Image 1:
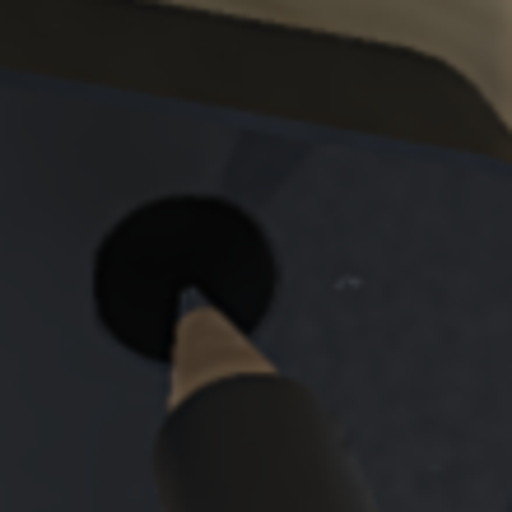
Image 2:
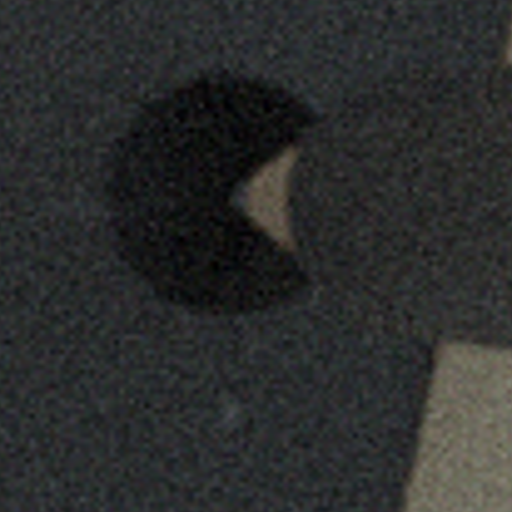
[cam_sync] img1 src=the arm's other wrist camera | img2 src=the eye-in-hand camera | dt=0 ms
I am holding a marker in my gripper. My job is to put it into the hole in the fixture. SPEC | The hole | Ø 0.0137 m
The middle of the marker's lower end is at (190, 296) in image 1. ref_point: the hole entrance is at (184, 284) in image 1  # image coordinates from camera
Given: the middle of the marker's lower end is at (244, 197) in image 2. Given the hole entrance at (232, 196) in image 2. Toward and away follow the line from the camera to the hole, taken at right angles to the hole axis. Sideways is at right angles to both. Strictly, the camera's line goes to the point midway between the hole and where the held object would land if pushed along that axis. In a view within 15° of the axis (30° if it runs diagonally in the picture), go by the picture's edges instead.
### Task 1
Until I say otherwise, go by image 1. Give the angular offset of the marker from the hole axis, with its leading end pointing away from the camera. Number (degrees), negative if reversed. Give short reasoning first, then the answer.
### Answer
If it were straight, the marker would be seen about 24° from end-on
It's seen about 24° from end-on
Its tail end leans 24 - 24 = 0°
Answer: 0
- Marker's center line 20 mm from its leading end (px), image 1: (230, 410)
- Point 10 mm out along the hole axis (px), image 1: (204, 337)
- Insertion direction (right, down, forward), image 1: [0.04, -0.38, 0.93]
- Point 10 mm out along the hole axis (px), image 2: (287, 198)
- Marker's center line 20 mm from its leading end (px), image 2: (363, 202)
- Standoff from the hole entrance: 2.3 mm
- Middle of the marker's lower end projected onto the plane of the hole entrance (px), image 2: (232, 197)
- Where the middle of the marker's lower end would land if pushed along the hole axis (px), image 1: (185, 284)
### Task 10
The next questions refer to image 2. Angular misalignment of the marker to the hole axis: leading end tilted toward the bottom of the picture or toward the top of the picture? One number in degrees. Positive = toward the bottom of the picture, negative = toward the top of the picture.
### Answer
0
